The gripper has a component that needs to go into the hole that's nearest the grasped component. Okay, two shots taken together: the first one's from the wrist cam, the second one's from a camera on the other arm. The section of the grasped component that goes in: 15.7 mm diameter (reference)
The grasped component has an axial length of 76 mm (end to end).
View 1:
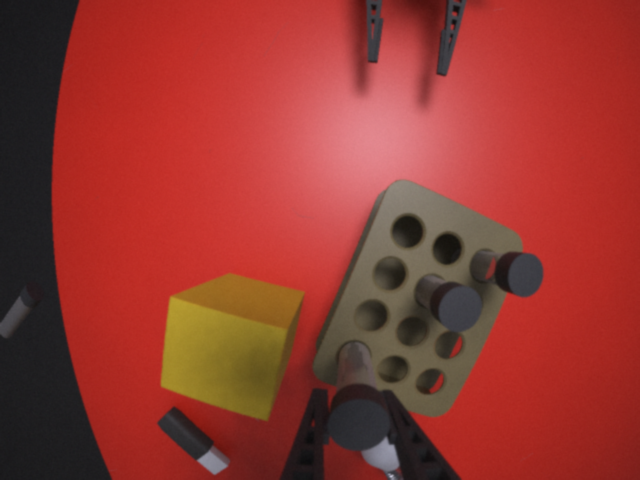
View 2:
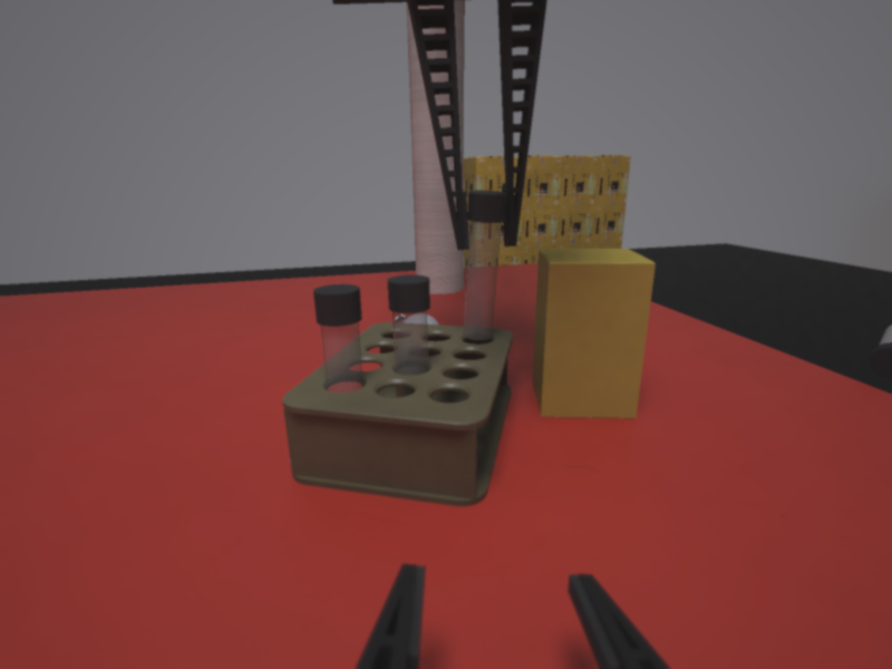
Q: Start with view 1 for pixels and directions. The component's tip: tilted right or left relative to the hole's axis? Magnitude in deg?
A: right, 2°
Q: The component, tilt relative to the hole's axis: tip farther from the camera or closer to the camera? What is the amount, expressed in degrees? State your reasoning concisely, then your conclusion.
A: If it were straight, the component would be seen about 22° from end-on
It's seen about 17° from end-on
Its tail end leans 22 - 17 = 5° closer to the camera, so its tip points farther from the camera
So: farther, 5°
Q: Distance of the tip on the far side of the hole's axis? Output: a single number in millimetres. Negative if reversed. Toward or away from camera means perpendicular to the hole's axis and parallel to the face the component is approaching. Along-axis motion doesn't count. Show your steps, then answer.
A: View 1: tip at (354, 356), hole at (353, 356)
View 2: tip at (477, 336), hole at (477, 338)
Let g be the gap along the axis, d the offset away from view 1's camera, and s the offset to the right in view 1
s ≈ 0.4 mm
In view 1 it looks -0.2 mm out along the axis: 0.37 g + 0.93 d = -0.2
In view 2 it looks 1.2 mm out along the axis: 0.94 g + 0.3 d - 0.13 s = 1.2
Solving: g = 1.6 mm, d = -0.9 mm
So: -0.9
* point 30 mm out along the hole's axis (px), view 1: (357, 380)
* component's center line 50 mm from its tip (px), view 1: (356, 393)
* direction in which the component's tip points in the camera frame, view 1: [0.08, 0.05, 1.00]
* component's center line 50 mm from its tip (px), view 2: (484, 245)
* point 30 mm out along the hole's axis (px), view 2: (478, 285)
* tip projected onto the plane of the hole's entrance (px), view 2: (477, 339)
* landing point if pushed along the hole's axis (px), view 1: (354, 355)
